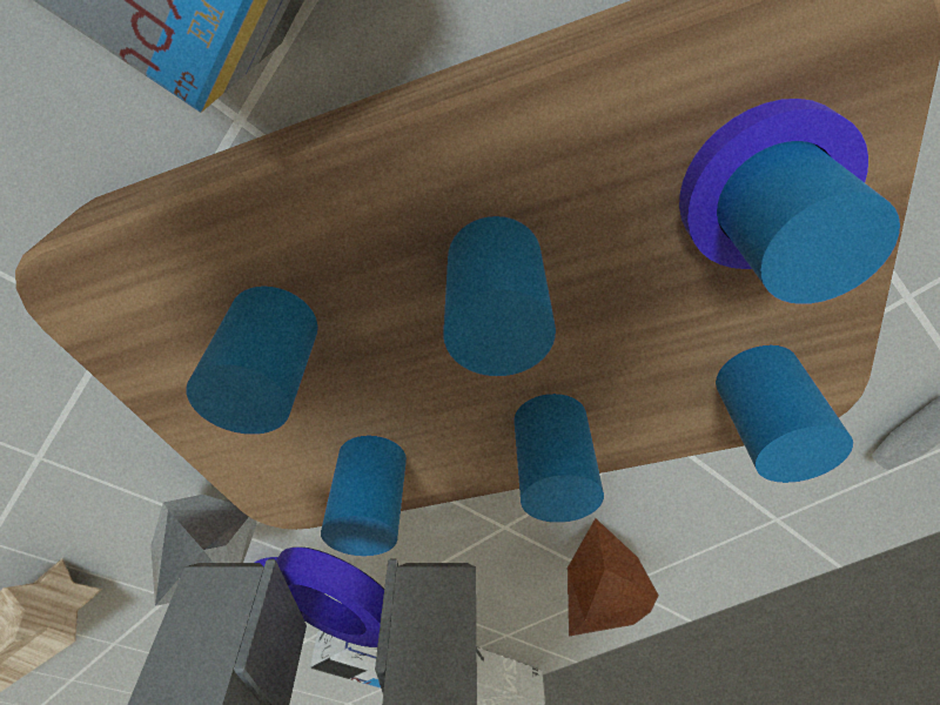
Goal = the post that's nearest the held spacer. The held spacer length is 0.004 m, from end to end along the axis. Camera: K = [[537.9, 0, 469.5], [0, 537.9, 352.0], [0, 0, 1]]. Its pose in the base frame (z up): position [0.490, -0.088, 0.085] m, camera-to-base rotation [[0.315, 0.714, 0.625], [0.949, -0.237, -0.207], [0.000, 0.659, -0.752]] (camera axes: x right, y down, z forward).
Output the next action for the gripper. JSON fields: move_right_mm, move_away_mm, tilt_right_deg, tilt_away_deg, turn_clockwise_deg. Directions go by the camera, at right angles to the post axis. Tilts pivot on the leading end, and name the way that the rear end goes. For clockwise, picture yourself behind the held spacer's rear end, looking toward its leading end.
{"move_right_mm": 1.9, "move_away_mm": 3.0, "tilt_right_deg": 20, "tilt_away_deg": -5, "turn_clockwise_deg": 0}

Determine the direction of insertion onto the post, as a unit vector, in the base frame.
[0.00, 0.00, -1.00]

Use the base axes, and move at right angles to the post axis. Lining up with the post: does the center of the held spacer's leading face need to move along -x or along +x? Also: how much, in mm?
+x, 3.5 mm

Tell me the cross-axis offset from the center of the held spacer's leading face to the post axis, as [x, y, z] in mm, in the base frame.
[3.5, 0.0, 0.0]
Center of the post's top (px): (359, 536)
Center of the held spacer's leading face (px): (339, 585)
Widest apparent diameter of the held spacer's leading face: 132 px
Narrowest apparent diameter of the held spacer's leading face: 47 px
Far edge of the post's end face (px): (355, 555)
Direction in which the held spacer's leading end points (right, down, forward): [0.35, -0.62, 0.70]
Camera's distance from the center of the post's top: 10.2 cm
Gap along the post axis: 10.3 mm
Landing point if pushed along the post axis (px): (350, 526)
